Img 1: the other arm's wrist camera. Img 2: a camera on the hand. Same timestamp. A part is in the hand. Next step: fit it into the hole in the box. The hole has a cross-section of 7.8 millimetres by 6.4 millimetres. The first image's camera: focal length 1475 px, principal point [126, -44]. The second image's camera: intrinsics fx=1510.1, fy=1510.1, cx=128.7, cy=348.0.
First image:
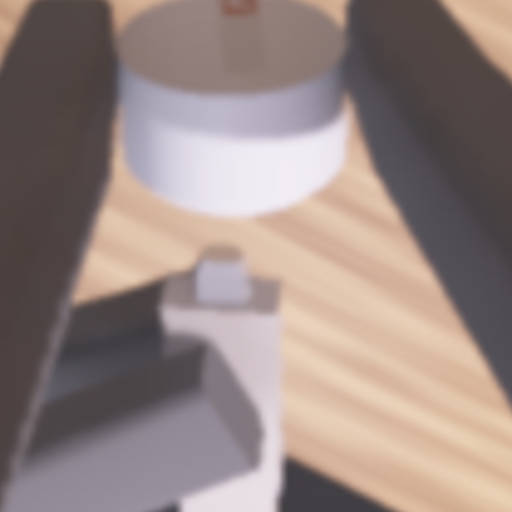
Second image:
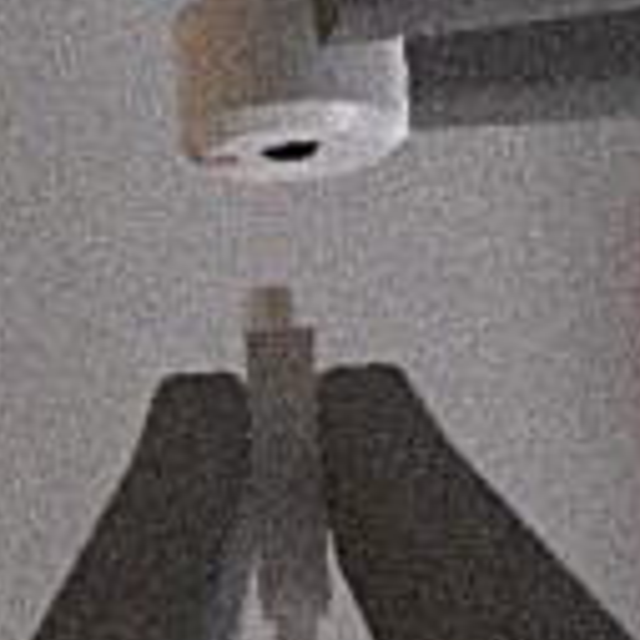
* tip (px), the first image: [221, 255]
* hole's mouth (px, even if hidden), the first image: [216, 161]
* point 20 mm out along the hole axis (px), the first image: [220, 302]
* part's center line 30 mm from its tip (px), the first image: [226, 445]
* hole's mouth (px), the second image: [295, 151]
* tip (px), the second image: [274, 289]
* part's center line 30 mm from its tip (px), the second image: [291, 566]
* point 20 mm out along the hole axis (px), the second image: [306, 329]
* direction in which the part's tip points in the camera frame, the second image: [-0.05, -0.99, 0.15]
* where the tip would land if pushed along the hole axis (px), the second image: [266, 152]
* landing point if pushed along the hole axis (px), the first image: [217, 147]

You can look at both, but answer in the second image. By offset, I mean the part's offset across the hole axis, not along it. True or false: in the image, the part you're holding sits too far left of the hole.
True

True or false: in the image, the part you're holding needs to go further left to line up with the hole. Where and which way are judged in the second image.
False
